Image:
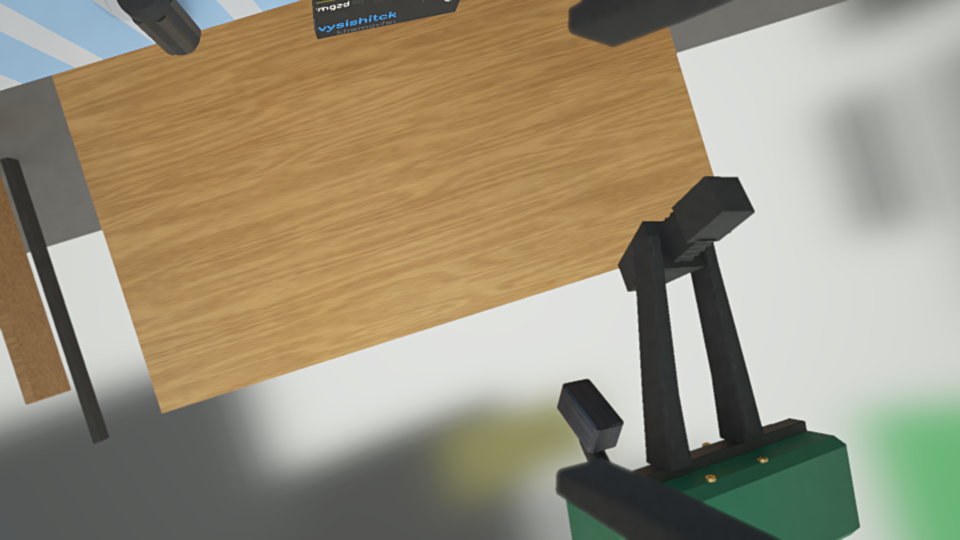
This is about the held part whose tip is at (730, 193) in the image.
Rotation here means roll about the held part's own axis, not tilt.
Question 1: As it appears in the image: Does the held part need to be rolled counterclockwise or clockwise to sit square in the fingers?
Counterclockwise

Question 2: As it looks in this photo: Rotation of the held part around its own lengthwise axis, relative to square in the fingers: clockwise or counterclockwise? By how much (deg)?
5° clockwise

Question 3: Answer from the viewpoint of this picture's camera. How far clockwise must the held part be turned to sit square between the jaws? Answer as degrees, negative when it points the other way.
-5
